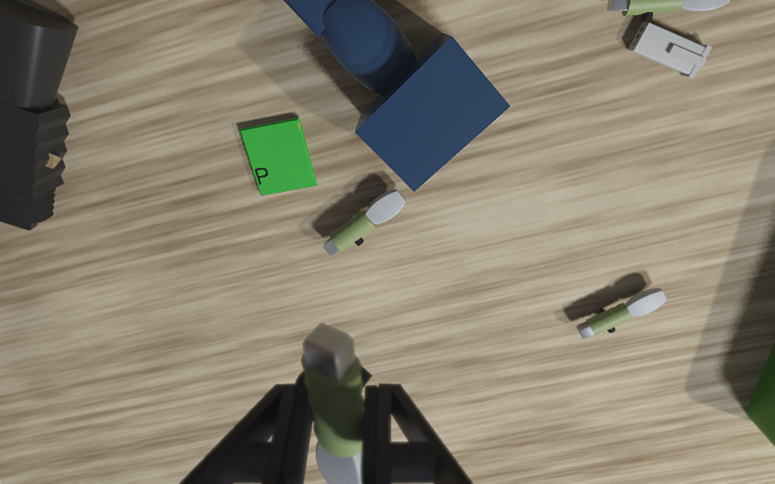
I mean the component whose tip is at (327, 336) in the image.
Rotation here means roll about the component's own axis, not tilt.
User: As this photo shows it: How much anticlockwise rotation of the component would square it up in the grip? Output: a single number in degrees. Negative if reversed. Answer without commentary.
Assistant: 30

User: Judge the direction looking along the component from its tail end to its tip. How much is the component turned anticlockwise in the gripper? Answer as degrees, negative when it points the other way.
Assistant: 30

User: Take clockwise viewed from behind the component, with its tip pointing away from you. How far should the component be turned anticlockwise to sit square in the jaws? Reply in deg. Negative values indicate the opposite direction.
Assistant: -30
